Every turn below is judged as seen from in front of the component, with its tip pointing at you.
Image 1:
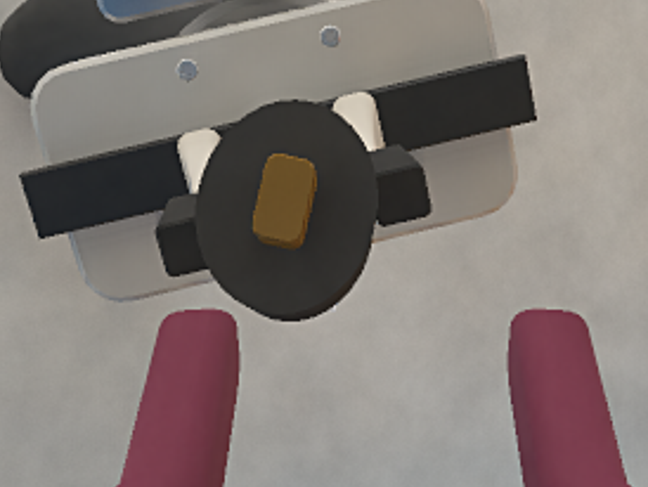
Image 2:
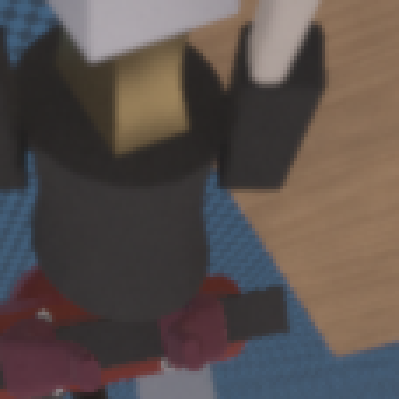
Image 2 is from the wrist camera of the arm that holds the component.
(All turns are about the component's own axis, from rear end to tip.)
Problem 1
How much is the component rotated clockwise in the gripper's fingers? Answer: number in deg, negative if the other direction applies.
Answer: 26

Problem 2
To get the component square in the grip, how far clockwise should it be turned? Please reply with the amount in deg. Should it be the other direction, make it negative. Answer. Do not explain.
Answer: -26
